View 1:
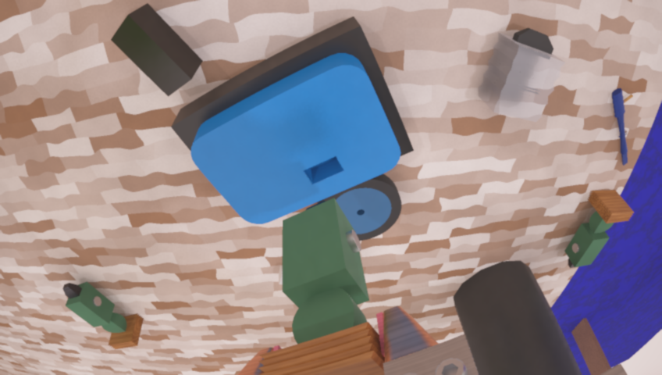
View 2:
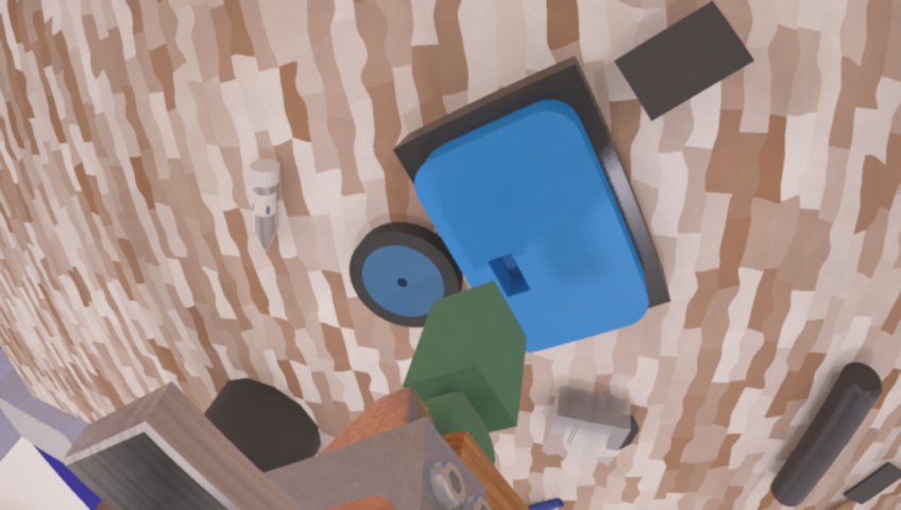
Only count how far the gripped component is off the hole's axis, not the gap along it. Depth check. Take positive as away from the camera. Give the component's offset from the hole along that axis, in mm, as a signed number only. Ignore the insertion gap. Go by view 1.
+4.6
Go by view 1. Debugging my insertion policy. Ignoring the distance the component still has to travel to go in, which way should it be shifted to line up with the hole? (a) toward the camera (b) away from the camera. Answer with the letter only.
a
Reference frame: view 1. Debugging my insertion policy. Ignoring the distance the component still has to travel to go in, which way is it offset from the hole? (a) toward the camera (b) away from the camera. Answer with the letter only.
b
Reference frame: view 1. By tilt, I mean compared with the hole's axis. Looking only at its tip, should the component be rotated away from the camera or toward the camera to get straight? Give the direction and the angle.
Toward the camera, 3°
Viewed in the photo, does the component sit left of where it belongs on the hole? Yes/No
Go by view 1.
Yes
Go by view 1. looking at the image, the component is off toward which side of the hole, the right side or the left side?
the left side
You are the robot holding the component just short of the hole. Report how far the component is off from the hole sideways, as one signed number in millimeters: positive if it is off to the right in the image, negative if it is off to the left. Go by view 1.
-4.5 mm
